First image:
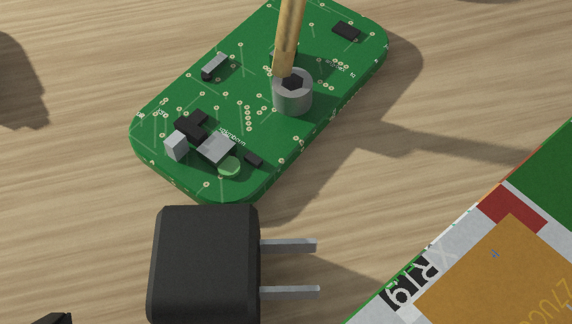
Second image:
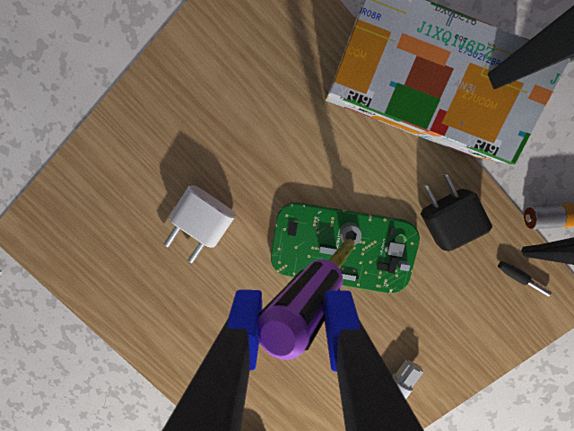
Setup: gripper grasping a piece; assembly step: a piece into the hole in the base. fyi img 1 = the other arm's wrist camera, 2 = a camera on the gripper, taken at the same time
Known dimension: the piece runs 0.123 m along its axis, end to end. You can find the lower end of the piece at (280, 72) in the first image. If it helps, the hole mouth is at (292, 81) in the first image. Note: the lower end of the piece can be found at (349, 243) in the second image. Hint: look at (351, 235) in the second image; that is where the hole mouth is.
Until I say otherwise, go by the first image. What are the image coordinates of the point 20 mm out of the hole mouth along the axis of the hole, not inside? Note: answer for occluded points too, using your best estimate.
(292, 34)

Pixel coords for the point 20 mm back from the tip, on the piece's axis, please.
(291, 15)

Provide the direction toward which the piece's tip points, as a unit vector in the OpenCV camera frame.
[-0.16, 0.71, 0.69]

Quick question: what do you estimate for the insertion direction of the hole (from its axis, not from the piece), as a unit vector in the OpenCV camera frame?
[0.01, 0.54, 0.84]

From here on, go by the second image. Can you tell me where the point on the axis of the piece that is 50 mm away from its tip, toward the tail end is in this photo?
(330, 268)

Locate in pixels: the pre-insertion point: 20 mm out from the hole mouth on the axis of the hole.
(354, 245)

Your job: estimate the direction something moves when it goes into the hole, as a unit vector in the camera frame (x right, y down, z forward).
[0.07, -0.23, 0.97]

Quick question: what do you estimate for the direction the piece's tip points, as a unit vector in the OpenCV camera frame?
[0.35, -0.18, 0.92]

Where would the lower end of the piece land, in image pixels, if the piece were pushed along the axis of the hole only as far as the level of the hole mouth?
(349, 243)

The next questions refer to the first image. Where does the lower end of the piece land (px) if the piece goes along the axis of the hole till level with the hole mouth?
(280, 74)

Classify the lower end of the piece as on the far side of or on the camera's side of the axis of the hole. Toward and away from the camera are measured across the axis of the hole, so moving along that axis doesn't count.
Far side

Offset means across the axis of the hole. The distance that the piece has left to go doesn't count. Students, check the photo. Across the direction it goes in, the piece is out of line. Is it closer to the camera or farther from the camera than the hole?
Farther

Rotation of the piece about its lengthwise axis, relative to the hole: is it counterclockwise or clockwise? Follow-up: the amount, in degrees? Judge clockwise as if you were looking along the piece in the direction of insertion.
Counterclockwise, 9°

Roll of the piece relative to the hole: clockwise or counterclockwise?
Counterclockwise

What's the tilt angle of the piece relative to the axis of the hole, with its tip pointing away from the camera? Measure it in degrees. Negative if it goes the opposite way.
-13

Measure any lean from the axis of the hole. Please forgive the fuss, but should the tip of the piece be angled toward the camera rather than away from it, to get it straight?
No

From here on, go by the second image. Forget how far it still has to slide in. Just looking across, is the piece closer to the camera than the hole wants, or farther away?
farther away
